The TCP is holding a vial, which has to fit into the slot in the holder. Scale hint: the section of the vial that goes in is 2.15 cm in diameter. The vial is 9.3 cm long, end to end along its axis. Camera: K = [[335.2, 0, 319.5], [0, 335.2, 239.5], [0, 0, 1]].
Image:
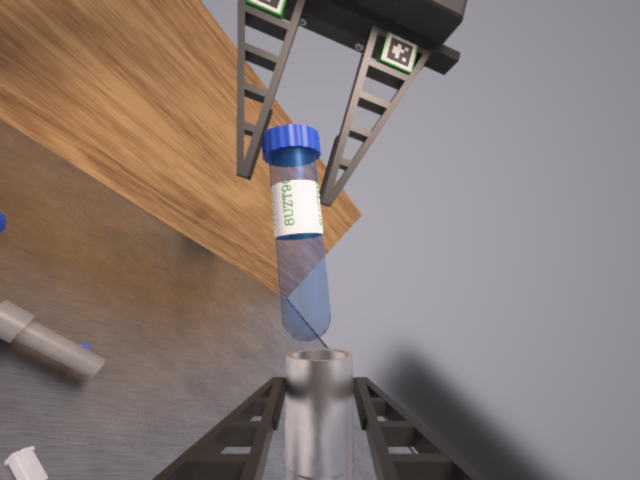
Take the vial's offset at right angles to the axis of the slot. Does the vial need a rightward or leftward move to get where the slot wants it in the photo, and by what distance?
Rightward, 4.8 mm
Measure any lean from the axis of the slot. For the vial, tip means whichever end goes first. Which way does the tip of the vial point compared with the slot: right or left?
Right
